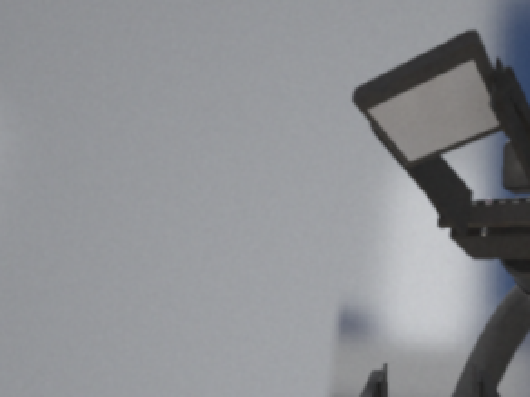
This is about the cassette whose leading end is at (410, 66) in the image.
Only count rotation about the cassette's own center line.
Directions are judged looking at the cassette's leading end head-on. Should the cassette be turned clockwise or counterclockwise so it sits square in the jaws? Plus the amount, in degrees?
clockwise, 16°

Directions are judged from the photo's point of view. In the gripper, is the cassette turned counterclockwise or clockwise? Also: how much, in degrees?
counterclockwise, 16°

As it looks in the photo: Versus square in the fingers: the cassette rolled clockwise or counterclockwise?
counterclockwise

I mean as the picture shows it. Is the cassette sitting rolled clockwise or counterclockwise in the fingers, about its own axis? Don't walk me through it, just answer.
counterclockwise

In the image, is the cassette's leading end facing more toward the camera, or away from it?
toward
